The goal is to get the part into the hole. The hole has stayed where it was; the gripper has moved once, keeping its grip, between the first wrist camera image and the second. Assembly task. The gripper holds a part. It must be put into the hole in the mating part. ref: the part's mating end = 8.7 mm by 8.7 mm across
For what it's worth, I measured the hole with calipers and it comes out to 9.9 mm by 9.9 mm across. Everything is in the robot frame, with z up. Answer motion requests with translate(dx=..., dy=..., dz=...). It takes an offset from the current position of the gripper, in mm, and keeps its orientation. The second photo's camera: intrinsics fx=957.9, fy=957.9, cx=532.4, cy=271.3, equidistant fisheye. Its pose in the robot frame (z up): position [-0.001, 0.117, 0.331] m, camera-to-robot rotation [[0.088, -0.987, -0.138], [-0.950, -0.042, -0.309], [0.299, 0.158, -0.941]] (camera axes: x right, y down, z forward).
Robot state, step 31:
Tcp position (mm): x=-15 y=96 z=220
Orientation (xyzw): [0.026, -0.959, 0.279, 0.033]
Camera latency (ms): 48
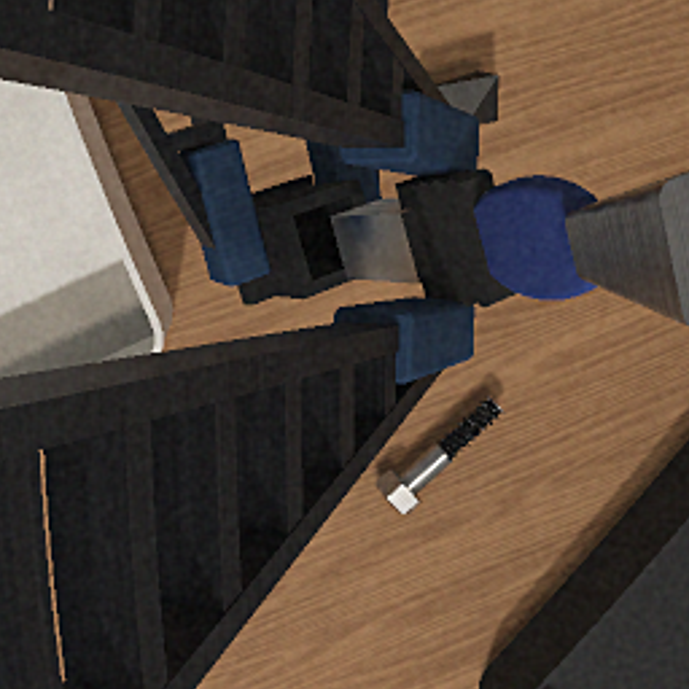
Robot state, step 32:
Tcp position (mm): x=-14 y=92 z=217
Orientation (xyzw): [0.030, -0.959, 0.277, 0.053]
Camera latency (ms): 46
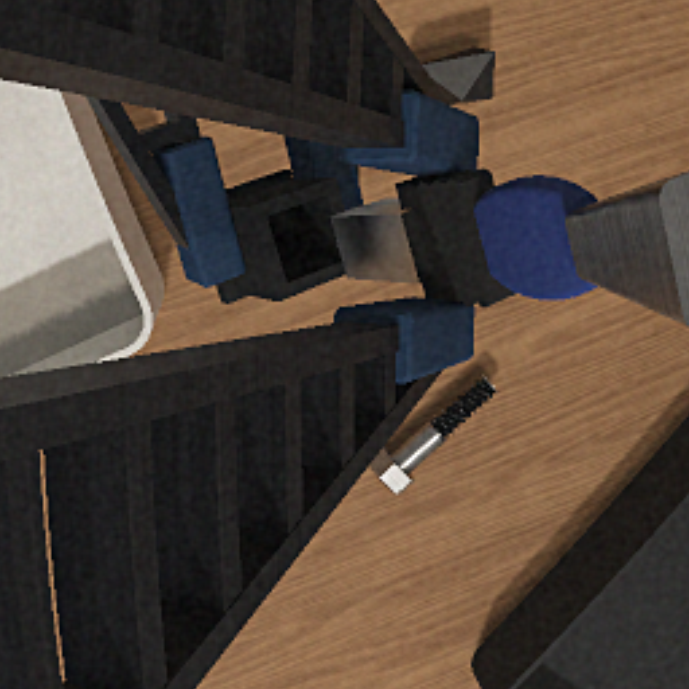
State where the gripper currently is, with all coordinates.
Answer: x=-14 y=92 z=217
